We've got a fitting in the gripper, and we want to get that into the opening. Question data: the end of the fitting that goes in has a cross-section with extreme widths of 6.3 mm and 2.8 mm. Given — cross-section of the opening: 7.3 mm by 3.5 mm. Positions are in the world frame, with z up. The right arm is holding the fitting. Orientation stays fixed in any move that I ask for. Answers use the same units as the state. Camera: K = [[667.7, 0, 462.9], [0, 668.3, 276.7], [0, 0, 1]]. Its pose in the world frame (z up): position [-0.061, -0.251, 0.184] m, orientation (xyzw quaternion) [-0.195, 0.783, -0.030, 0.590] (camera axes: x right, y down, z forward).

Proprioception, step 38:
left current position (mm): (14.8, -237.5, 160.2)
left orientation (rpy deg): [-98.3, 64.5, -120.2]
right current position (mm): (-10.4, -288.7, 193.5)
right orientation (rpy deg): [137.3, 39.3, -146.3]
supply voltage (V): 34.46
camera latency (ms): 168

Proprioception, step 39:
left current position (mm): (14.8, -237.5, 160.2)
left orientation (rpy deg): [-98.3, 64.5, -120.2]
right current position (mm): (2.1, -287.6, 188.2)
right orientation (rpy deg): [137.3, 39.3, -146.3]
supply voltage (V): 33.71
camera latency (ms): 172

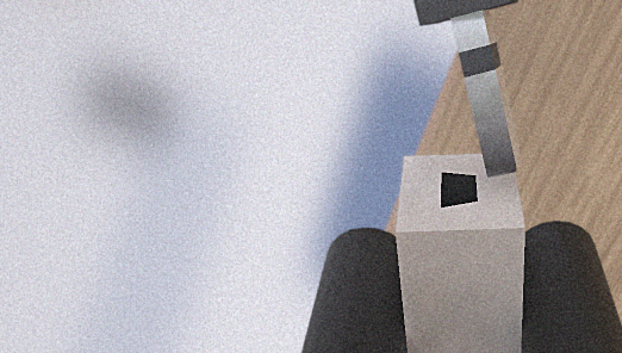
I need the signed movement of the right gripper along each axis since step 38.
(12.5, 1.1, -5.3)

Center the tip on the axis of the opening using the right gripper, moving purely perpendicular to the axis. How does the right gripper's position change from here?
(0.9, 1.8, 4.2)

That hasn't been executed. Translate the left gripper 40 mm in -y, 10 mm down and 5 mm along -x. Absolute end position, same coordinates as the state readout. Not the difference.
(9.8, -277.5, 150.2)
